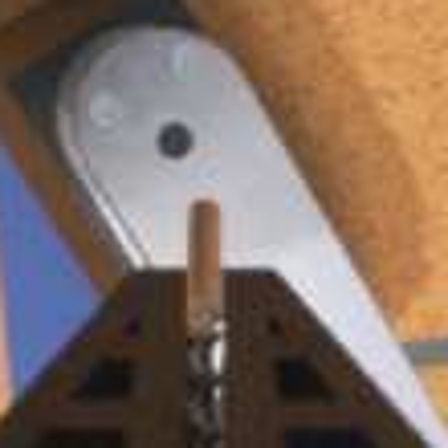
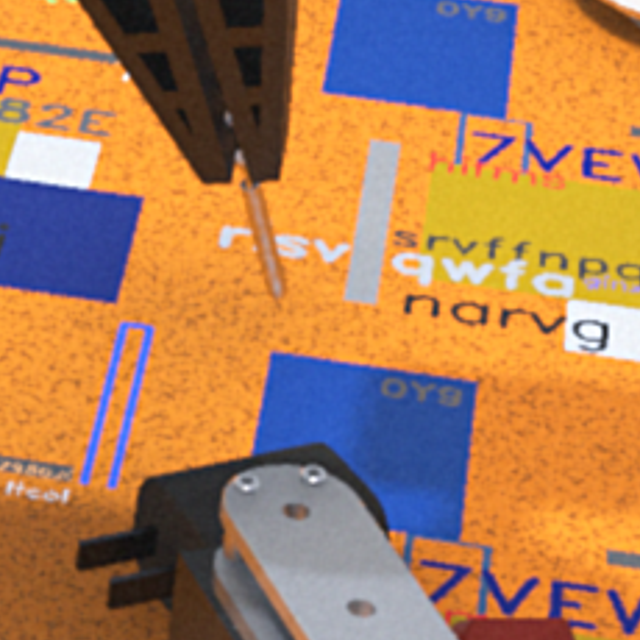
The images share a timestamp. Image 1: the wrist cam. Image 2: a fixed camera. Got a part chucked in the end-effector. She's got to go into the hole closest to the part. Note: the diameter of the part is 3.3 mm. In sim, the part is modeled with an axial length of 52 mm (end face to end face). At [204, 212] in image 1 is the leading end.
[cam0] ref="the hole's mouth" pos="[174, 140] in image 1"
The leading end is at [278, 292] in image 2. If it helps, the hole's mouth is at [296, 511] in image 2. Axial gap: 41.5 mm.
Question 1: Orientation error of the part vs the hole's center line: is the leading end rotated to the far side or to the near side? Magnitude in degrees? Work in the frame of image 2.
Far side, 14°
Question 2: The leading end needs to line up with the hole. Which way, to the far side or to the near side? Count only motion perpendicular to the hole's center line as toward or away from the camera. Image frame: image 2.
Far side
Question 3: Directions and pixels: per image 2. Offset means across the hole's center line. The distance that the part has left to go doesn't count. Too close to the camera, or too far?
Too close.
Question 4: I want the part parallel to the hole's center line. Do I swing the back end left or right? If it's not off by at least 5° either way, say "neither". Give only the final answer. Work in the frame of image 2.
Right
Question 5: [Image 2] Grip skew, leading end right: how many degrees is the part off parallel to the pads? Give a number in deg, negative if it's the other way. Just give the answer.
0
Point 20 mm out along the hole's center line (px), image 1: [217, 156]
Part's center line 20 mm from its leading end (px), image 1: [204, 298]
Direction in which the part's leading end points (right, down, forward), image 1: [-0.04, -0.44, 0.90]
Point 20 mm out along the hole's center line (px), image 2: [310, 406]
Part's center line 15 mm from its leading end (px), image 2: [260, 222]
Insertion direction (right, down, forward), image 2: [-0.06, 0.86, 0.51]
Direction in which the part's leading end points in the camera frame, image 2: [0.25, 0.72, 0.64]
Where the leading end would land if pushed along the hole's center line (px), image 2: [249, 514]
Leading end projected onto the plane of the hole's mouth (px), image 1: [119, 170]
